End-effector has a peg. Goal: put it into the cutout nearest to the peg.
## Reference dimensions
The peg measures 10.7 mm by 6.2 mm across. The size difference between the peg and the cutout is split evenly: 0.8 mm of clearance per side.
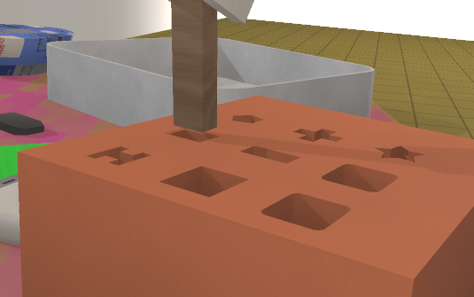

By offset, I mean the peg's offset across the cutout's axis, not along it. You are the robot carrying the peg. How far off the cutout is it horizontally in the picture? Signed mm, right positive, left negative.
+0.8 mm
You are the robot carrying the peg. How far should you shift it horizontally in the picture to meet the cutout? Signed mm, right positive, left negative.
-0.8 mm
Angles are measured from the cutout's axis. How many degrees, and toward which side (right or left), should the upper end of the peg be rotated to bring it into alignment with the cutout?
2° to the right
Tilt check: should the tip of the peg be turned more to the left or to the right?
left
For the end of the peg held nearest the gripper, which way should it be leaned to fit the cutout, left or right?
right
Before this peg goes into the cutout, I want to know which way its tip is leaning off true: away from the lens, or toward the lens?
Away from the lens
